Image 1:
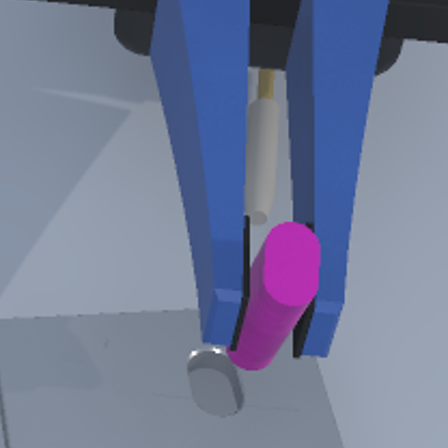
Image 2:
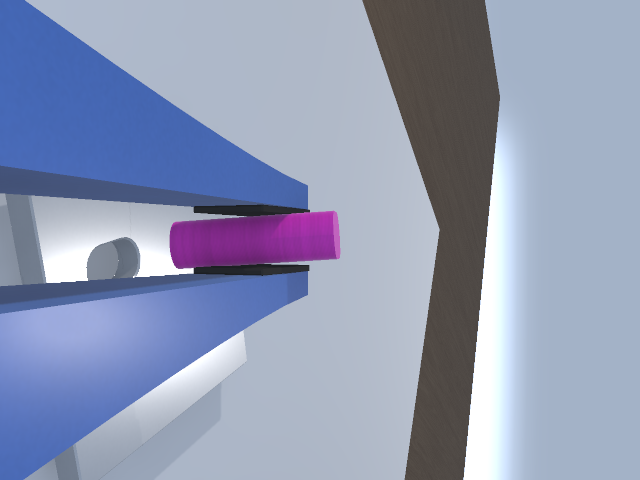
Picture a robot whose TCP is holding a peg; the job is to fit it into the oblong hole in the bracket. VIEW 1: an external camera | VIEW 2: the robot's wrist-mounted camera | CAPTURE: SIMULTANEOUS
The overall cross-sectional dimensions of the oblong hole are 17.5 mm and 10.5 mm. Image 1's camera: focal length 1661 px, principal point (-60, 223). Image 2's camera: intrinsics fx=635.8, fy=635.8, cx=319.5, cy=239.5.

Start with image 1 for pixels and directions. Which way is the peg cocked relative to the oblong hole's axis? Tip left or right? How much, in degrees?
6.6° left
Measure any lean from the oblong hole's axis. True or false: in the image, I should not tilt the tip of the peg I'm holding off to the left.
True
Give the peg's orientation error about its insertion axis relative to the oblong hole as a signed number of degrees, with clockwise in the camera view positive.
12.6°
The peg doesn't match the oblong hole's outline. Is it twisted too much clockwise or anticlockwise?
clockwise
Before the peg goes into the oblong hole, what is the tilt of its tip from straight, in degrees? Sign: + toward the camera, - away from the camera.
-16.4°
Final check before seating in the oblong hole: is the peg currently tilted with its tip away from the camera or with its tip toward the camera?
It is tilted with its tip 16.4° away from the camera.
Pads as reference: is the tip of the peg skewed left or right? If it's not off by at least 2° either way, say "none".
Left
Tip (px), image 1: (251, 331)
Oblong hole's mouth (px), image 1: (215, 381)
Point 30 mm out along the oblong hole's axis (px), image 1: (238, 289)
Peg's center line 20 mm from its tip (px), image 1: (274, 293)
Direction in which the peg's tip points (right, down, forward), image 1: [-0.05, 0.43, 0.90]
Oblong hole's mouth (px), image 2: (115, 264)
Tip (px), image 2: (182, 245)
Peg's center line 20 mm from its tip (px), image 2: (271, 239)
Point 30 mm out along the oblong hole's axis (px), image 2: (226, 266)
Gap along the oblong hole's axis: 18 mm
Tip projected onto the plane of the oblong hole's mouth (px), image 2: (116, 245)
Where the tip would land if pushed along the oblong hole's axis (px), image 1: (237, 386)
